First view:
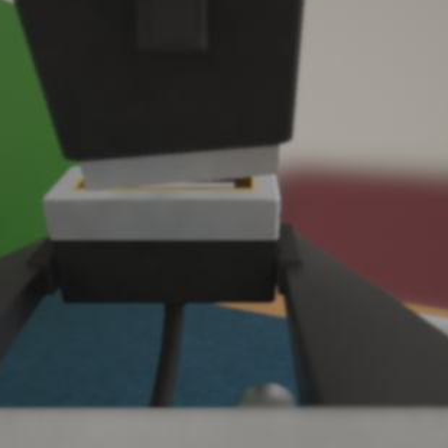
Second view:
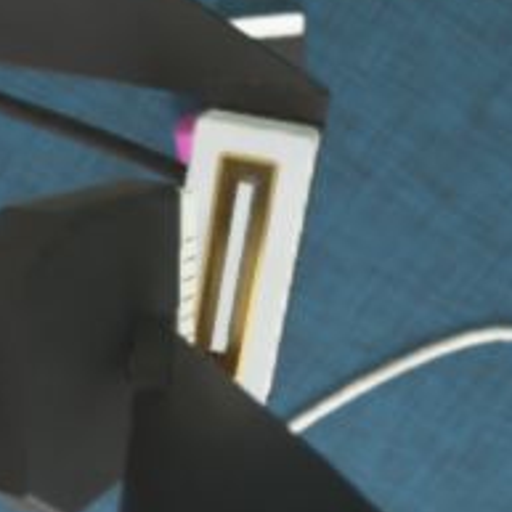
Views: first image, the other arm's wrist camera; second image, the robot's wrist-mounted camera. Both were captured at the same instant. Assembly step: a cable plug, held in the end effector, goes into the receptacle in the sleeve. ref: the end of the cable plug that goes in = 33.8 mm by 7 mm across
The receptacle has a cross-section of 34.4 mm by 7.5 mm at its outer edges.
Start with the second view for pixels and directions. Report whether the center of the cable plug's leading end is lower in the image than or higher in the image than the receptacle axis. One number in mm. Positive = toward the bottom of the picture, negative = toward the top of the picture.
3

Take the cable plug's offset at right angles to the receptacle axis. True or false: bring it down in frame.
False

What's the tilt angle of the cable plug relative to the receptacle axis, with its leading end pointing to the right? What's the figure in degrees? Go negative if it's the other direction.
16

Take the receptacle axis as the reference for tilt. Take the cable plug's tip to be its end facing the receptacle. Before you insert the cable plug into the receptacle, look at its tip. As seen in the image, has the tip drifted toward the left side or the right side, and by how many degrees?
The right side, 16 degrees

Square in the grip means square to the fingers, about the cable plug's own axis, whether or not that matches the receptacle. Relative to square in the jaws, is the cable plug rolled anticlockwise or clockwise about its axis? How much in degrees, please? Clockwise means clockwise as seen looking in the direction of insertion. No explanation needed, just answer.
1° clockwise

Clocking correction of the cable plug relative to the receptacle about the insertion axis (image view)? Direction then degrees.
CW 8 deg

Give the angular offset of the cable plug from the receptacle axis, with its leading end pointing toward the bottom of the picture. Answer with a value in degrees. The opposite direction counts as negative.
2

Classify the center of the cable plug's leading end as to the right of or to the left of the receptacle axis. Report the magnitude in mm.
7 mm left

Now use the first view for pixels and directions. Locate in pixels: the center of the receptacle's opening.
(166,181)

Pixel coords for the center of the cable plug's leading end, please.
(183,171)

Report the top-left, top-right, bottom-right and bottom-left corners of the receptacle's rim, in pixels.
(86,174), (251,174), (252,188), (75,188)

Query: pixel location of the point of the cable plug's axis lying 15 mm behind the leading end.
(175,98)

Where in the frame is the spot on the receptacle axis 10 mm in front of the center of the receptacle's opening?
(163,133)

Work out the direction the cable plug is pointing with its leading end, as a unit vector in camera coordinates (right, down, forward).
[0.00, 0.75, 0.66]

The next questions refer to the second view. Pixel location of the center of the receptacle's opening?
(230,272)

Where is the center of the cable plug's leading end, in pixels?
(174,299)

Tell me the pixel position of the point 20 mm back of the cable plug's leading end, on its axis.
(98,338)

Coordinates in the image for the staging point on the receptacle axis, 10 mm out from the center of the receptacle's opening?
(217,293)

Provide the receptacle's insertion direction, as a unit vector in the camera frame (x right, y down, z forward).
[0.24, -0.30, 0.92]

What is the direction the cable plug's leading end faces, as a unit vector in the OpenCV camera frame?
[0.49, -0.23, 0.84]

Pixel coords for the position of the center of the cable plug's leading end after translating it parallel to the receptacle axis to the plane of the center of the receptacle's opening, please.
(181,289)

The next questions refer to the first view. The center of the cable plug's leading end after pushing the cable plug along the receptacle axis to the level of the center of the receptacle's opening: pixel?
(185,195)
